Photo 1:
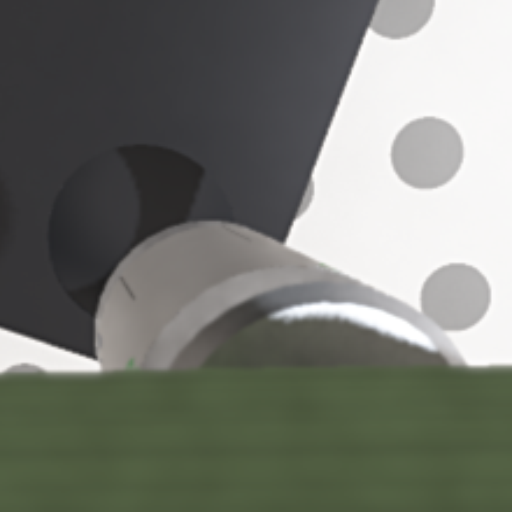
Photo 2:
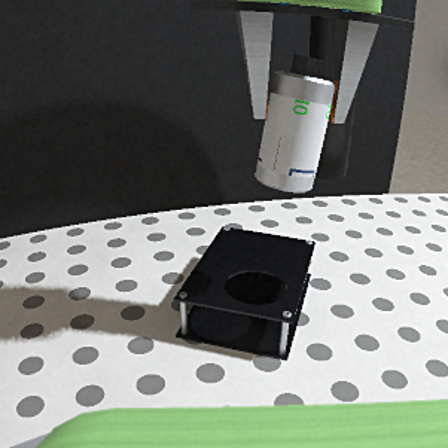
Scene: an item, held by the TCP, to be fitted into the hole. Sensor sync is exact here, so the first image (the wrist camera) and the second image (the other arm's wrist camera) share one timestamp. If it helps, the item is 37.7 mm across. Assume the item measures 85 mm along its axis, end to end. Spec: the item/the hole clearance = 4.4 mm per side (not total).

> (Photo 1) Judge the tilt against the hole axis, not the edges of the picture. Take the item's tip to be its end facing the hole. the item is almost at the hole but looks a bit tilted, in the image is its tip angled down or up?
its tip is angled down.
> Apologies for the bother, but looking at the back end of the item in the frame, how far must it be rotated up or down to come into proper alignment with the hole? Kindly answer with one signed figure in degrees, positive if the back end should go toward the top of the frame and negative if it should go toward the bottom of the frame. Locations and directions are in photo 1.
-5°
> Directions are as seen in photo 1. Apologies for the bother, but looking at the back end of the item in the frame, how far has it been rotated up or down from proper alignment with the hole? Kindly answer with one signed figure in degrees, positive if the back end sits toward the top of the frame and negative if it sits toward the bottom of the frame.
+5°
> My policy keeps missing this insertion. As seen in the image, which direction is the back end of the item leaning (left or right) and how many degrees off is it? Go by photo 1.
Right, 8 degrees
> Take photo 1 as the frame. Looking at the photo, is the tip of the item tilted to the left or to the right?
To the left.
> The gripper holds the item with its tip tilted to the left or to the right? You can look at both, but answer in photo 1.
The tip is tilted to the left.
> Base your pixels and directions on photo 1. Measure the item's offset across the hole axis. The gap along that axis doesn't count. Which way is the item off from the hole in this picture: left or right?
right
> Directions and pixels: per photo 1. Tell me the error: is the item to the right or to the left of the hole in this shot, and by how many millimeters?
To the right, 13.5 millimeters
